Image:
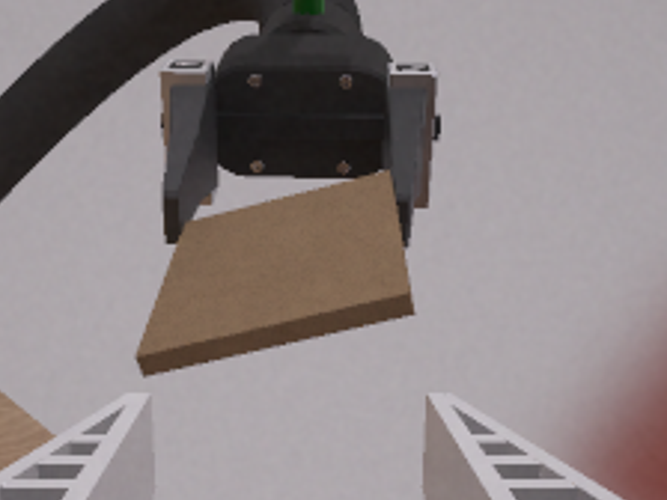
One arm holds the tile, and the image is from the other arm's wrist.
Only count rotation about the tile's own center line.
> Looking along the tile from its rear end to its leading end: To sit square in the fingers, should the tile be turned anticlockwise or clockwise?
anticlockwise
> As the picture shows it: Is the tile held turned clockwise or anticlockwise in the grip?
anticlockwise
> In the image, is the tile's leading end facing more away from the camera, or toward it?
toward
